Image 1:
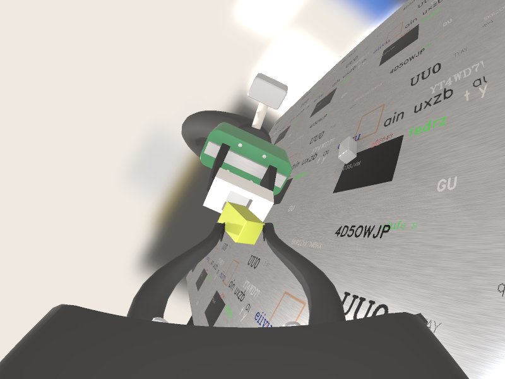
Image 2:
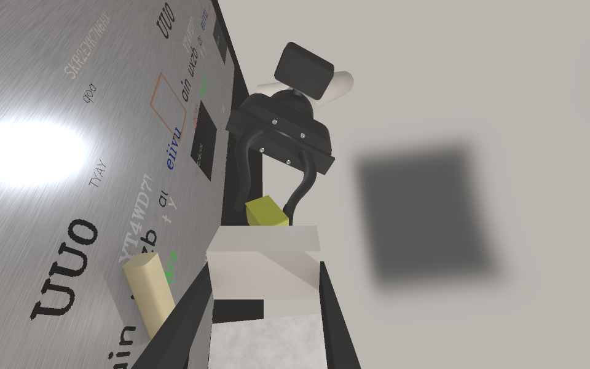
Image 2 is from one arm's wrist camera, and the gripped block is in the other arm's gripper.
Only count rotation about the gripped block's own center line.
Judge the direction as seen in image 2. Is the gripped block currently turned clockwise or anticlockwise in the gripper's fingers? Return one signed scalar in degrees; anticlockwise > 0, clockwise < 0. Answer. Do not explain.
31
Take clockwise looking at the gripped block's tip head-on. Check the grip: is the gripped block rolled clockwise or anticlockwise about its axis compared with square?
Anticlockwise
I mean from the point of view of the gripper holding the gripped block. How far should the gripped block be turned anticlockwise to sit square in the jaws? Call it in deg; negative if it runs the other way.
31
